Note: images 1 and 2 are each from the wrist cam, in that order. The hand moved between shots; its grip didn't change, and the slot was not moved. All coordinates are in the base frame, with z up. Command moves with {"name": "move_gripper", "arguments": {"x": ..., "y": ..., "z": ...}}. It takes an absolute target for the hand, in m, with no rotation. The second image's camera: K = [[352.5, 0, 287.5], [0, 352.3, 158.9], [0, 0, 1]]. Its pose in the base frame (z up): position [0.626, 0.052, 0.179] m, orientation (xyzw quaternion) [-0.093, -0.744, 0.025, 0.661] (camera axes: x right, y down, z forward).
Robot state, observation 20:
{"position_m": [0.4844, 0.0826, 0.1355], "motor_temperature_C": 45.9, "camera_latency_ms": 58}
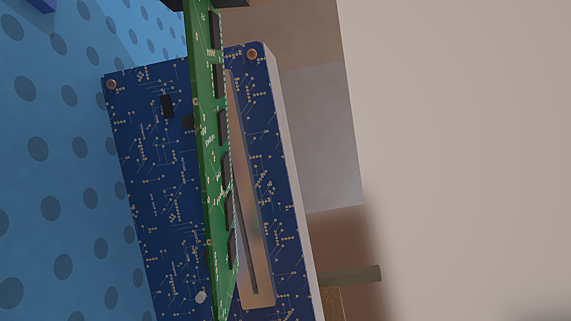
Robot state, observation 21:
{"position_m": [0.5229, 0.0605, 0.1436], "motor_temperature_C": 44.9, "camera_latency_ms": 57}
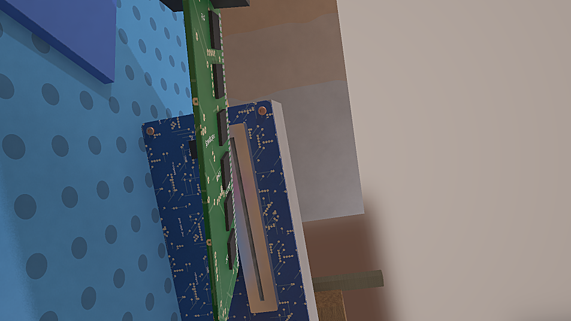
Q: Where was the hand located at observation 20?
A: [0.4844, 0.0826, 0.1355]
